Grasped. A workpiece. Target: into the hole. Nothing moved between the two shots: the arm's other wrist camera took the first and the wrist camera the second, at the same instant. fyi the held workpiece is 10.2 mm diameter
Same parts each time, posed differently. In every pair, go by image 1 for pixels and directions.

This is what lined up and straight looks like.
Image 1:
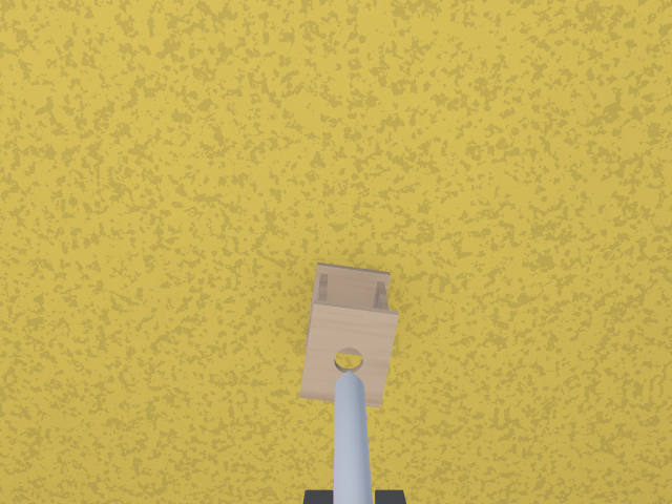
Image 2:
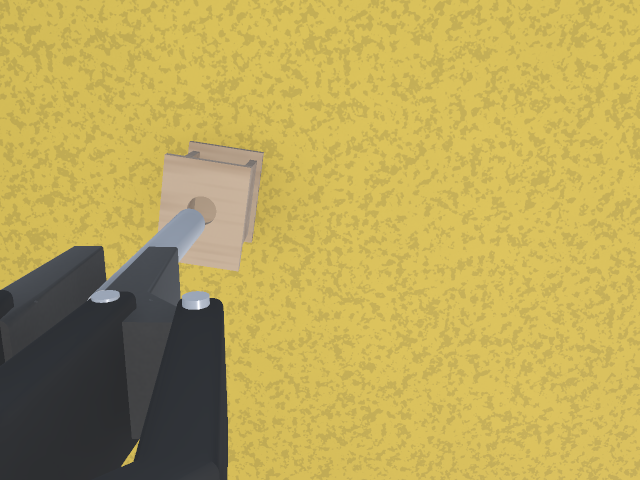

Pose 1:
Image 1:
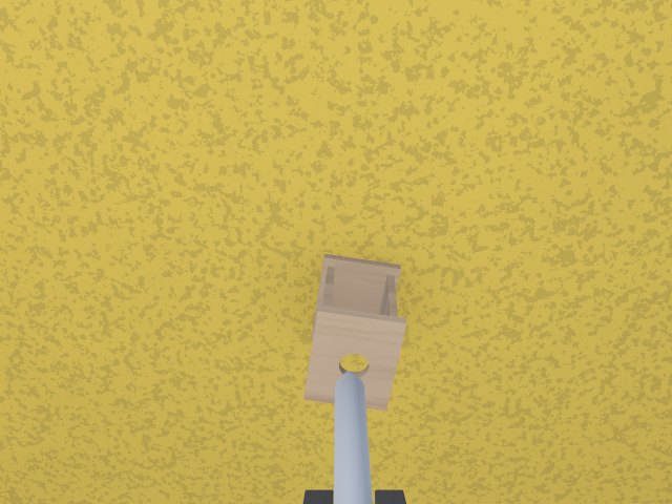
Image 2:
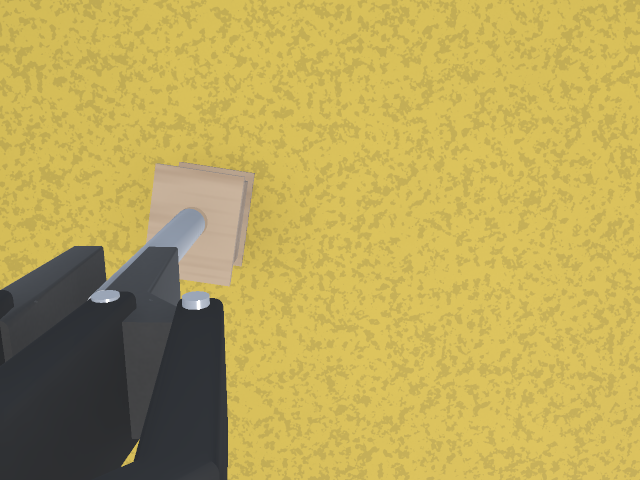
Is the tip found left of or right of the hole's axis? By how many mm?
Left, 1.7 mm
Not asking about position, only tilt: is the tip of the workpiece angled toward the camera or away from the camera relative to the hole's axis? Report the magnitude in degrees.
Away, 8°

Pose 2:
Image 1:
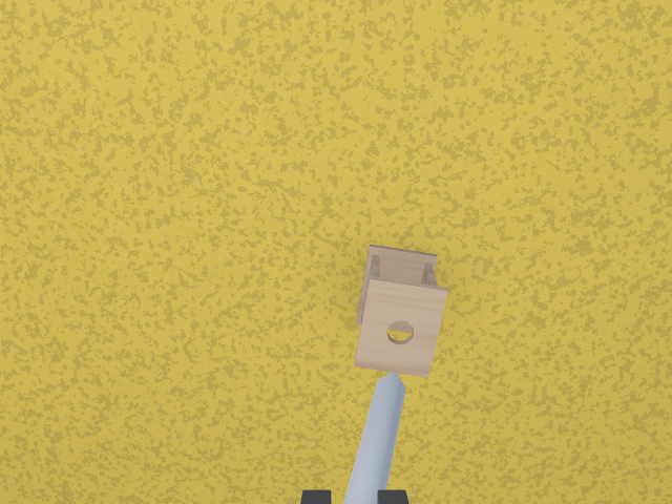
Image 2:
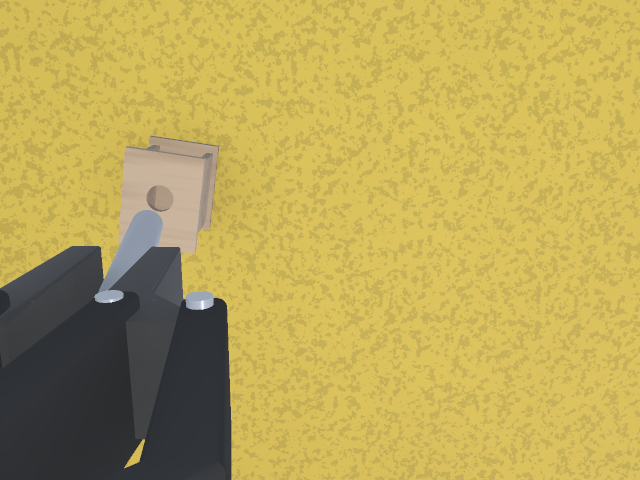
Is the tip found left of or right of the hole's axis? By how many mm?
Left, 4.1 mm

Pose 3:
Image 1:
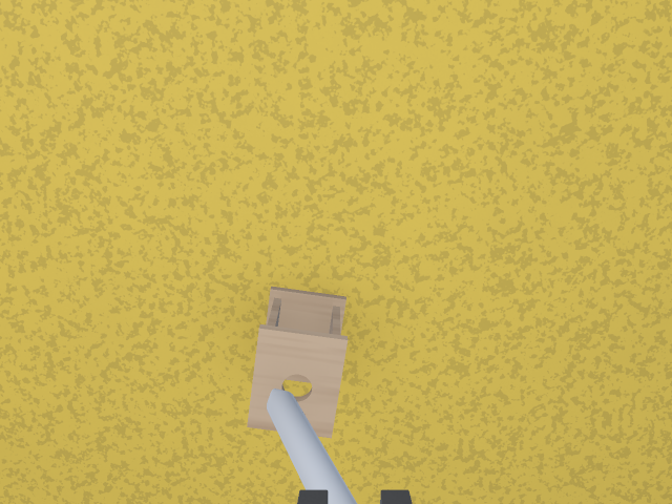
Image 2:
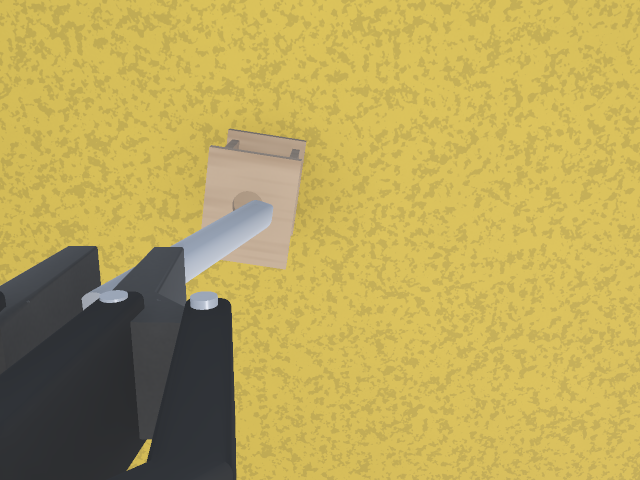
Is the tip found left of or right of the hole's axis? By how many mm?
Left, 7.7 mm
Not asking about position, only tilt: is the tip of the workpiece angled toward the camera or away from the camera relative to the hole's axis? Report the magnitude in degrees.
Away, 4°

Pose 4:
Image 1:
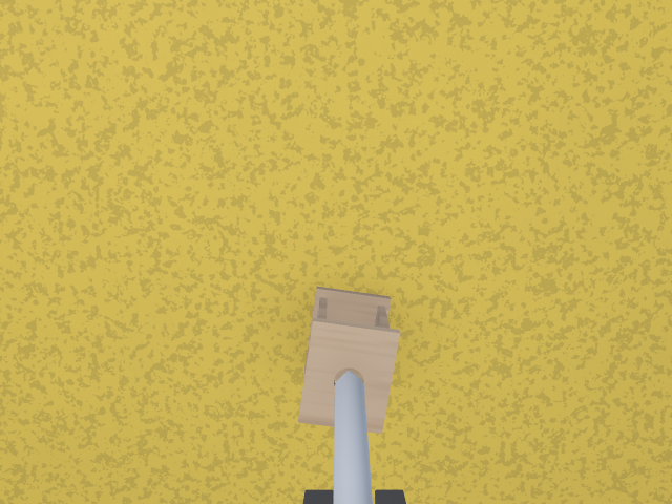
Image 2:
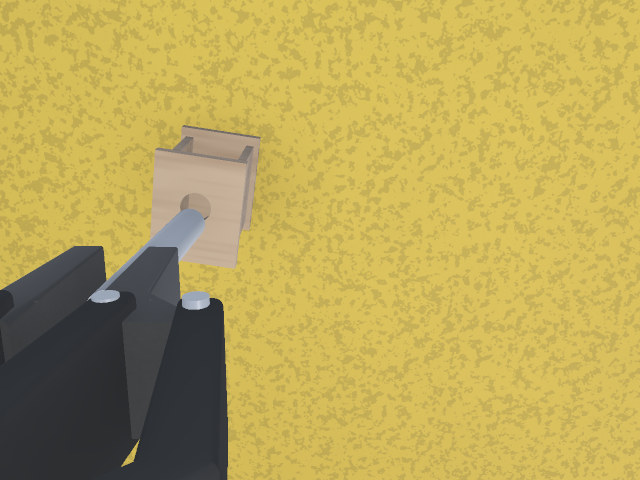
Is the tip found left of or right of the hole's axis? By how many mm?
Right, 0.2 mm
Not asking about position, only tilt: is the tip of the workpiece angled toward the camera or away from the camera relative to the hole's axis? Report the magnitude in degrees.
Toward, 6°
